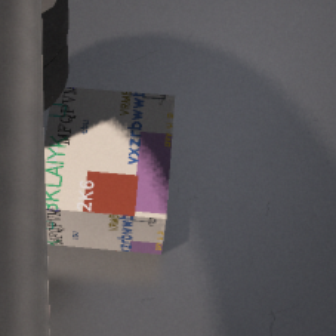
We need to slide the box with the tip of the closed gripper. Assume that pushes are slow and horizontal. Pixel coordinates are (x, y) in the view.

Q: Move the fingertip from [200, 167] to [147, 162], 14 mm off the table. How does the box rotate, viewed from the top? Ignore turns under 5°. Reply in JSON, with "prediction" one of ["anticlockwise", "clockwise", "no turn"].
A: {"prediction": "anticlockwise"}
